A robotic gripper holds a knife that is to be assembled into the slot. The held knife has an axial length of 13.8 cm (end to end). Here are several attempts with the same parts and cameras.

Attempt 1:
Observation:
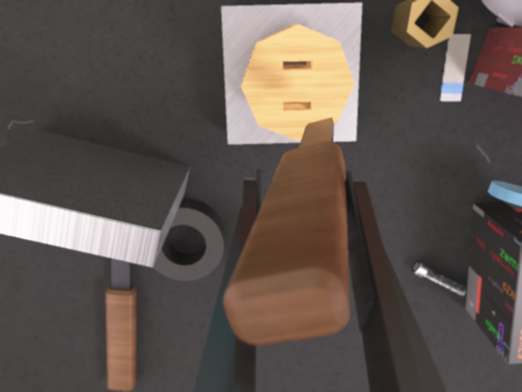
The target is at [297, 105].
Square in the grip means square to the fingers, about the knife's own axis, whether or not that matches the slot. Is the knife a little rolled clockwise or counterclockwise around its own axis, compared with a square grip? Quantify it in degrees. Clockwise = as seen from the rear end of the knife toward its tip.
18° counterclockwise
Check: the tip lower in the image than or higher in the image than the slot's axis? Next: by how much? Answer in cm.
0.38 cm lower
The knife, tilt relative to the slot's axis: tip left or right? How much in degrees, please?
10° right
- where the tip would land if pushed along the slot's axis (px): [315, 114]

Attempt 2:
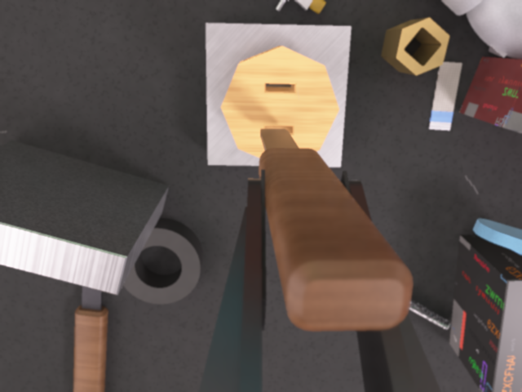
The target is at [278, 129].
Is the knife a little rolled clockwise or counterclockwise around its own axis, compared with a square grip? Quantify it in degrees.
0°
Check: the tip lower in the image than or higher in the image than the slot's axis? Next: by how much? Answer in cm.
0.07 cm higher
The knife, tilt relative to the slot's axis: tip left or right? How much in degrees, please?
3° left
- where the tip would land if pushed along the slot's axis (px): [272, 128]

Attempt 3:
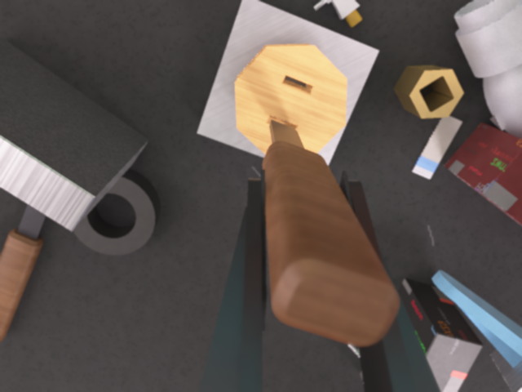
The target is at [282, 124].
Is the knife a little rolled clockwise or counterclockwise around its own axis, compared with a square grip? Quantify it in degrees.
20° clockwise
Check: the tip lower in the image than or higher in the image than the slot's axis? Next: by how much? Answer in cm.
0.02 cm higher
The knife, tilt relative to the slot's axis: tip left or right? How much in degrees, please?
0°
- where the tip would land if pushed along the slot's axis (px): [281, 123]

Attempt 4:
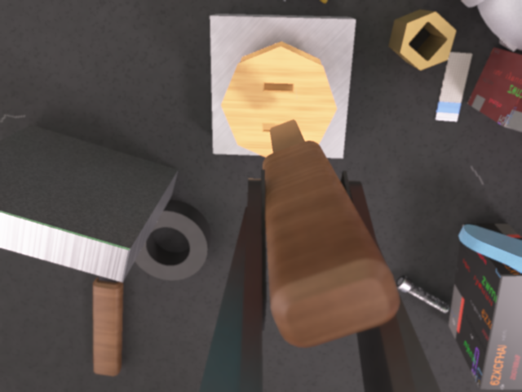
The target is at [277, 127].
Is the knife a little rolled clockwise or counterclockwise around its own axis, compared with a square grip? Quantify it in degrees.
22° counterclockwise
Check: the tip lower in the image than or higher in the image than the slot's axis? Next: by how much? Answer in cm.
0.38 cm higher
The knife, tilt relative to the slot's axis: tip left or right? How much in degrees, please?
4° left
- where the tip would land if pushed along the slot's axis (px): [282, 119]

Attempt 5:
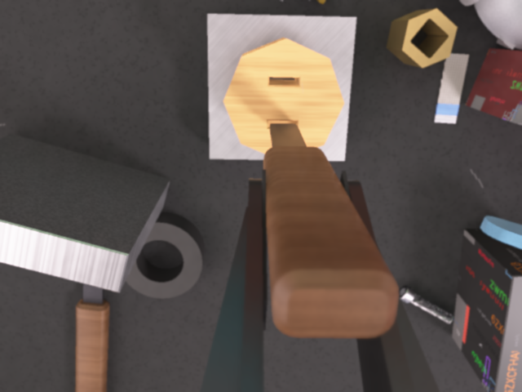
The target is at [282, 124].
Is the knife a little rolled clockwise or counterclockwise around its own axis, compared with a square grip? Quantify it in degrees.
0°
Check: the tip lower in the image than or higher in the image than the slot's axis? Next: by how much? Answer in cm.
0.00 cm
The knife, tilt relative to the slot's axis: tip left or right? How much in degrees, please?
0°
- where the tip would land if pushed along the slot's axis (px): [282, 124]

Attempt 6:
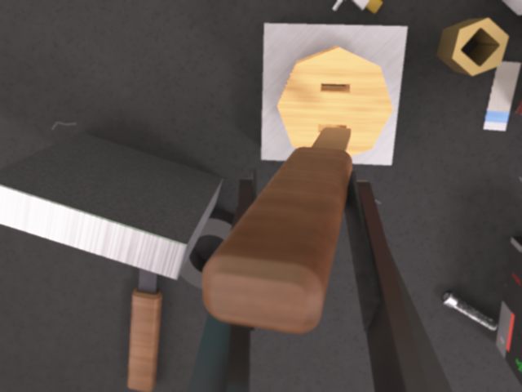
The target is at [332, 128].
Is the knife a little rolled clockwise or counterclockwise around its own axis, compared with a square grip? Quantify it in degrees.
0°
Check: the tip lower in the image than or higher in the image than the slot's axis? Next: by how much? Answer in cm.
0.23 cm higher
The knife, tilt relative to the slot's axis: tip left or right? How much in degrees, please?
9° right
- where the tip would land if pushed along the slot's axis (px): [336, 123]
